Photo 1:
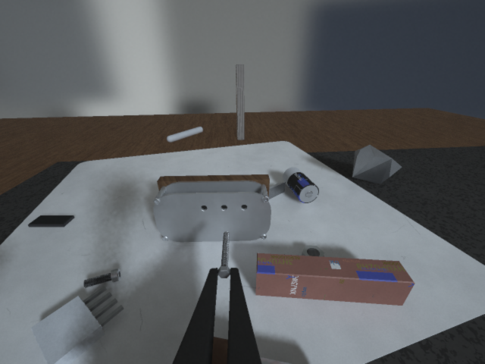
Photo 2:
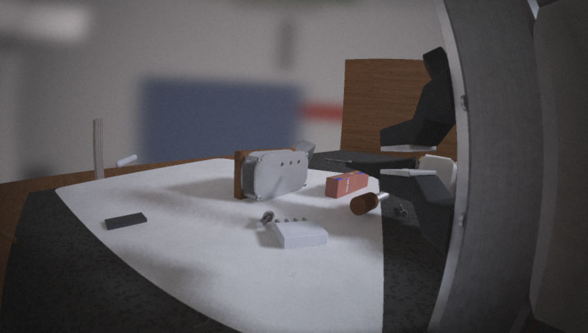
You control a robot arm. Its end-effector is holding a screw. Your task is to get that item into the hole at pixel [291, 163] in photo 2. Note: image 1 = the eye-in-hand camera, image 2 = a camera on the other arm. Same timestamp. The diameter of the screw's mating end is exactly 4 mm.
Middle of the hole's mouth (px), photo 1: (224, 207)
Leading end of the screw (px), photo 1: (226, 233)
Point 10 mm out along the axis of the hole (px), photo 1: (223, 214)
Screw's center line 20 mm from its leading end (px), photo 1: (225, 257)
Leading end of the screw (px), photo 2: (324, 159)
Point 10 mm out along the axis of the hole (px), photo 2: (297, 164)
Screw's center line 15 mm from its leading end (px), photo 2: (336, 161)
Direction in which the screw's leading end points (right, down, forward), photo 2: [-0.82, -0.14, 0.56]
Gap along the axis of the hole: 43.1 mm
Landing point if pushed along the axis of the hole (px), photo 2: (293, 155)
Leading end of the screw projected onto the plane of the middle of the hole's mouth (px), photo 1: (228, 198)

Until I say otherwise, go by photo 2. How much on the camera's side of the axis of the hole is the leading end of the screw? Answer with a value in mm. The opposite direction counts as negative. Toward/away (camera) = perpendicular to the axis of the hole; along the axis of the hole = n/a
-2.7

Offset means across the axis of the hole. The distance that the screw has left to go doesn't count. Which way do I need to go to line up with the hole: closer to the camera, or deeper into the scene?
Closer to the camera.

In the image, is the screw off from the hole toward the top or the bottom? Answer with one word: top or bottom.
top

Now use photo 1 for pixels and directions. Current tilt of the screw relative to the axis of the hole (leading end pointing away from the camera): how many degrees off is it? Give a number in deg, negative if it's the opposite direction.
0
